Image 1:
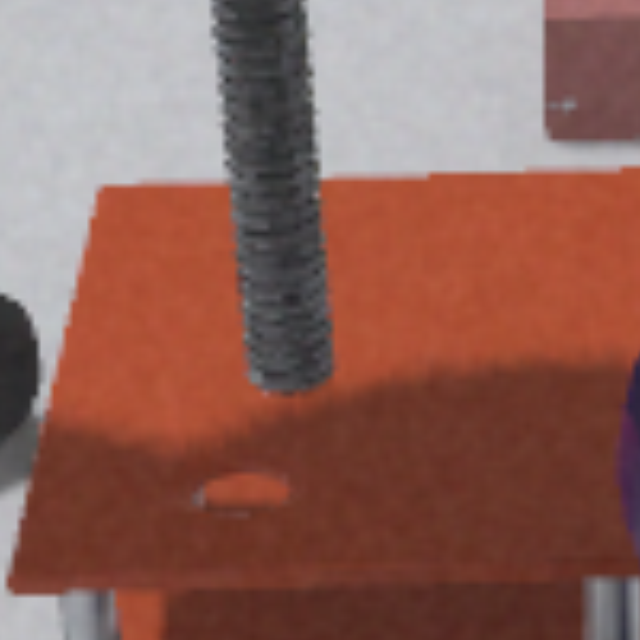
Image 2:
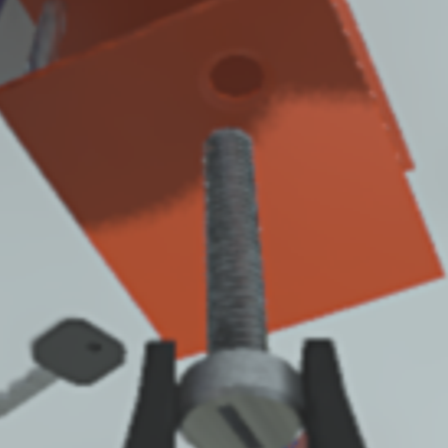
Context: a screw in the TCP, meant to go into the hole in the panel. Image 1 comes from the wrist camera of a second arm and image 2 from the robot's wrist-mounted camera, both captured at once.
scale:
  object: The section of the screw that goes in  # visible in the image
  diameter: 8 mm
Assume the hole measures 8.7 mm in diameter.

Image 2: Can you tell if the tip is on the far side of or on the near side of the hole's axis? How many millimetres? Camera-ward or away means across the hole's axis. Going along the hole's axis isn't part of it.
far side, 8.1 mm
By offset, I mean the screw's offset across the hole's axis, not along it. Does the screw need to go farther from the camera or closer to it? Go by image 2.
Closer to the camera, by 8.1 mm.
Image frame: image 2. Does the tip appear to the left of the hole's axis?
yes
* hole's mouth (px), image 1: (239, 480)
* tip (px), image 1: (291, 375)
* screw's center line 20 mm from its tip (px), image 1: (272, 157)
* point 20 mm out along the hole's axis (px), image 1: (216, 268)
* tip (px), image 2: (228, 146)
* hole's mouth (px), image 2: (237, 81)
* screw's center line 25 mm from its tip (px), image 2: (233, 256)
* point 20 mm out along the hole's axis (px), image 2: (242, 159)
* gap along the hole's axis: 6.3 mm
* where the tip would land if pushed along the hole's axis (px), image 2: (227, 122)
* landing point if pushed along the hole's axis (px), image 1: (297, 438)
